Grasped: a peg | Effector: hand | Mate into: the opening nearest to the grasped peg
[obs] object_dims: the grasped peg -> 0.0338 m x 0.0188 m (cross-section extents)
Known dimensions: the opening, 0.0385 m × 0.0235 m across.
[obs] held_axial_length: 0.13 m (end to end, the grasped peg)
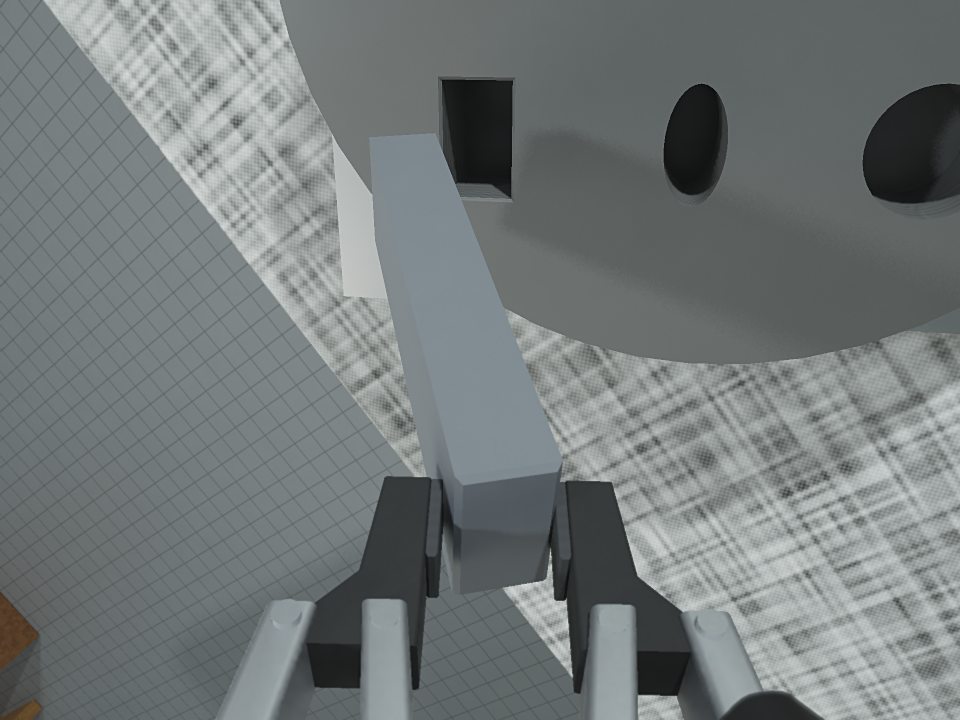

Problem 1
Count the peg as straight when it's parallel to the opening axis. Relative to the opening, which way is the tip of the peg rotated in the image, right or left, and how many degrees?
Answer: Left, 22.2 degrees

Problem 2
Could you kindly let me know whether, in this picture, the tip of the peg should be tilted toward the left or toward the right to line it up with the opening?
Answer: The tip should be tilted toward the right.

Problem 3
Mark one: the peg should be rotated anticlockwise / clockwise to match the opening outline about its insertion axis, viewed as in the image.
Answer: anticlockwise

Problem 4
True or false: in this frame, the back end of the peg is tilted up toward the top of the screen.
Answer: False

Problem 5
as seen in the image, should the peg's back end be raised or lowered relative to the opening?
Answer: it should be raised.

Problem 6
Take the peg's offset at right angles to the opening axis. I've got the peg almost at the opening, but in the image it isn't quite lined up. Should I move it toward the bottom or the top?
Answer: top

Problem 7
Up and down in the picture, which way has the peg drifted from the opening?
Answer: Down

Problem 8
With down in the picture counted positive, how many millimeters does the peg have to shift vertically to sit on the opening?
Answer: -7.4 mm

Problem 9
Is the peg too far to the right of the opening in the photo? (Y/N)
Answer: N

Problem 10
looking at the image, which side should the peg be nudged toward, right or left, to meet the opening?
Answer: right

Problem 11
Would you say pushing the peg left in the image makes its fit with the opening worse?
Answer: Yes
